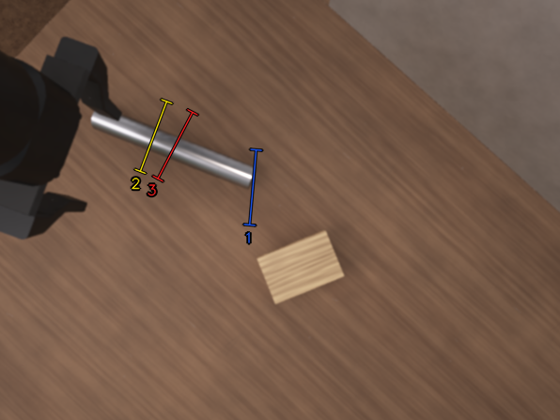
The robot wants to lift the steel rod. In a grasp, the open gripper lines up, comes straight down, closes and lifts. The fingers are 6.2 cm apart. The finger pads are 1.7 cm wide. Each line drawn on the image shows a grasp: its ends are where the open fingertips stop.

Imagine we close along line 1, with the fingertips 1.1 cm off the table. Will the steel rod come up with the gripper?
No
